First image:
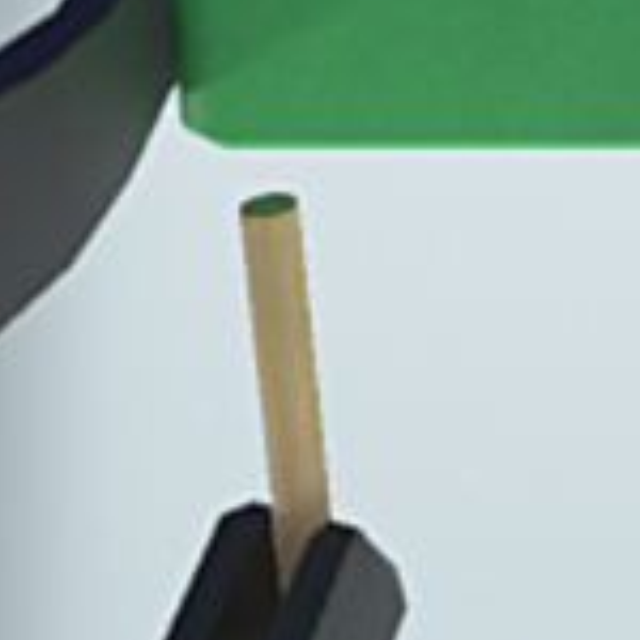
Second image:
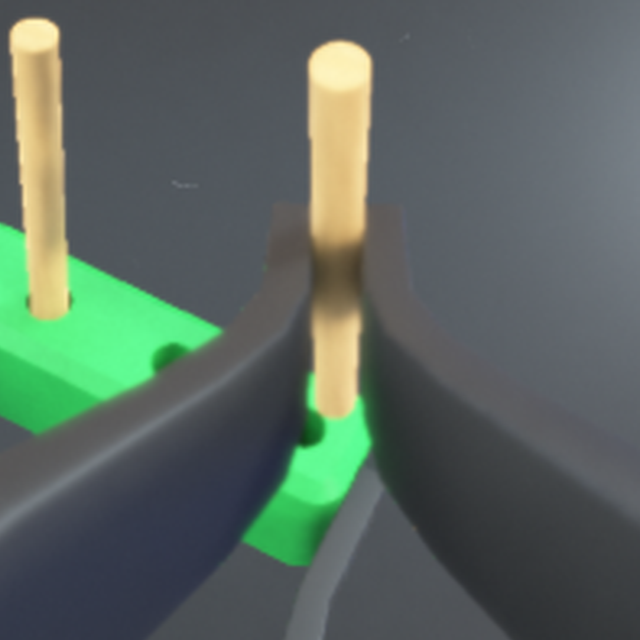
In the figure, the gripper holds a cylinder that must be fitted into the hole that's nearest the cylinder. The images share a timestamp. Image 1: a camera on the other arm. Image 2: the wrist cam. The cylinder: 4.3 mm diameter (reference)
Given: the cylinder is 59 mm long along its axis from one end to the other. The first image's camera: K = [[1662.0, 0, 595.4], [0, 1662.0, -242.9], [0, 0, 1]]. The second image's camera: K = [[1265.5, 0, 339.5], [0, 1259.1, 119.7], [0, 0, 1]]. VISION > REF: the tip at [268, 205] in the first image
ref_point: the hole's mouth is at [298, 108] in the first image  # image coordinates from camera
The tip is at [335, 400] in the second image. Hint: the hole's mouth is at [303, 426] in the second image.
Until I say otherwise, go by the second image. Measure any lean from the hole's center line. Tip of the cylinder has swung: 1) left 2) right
2
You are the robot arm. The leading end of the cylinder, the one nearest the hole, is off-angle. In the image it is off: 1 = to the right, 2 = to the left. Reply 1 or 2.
1
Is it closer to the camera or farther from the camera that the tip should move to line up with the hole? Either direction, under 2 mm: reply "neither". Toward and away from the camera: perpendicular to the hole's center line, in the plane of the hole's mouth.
neither
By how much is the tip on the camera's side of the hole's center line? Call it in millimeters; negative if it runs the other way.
0
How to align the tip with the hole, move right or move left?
Left
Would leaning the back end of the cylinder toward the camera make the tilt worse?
Yes
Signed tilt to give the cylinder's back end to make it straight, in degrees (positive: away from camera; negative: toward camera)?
+8°
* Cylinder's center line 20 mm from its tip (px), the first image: [296, 457]
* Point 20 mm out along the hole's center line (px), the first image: [314, 343]
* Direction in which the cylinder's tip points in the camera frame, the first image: [-0.07, -0.98, -0.18]
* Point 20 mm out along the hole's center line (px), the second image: [326, 332]
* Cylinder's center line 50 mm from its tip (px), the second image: [339, 140]
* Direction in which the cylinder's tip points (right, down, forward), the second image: [-0.01, 0.58, 0.81]
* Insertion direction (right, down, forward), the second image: [-0.14, 0.66, 0.73]
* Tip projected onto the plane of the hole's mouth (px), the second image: [325, 435]
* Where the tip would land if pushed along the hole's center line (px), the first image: [261, 106]
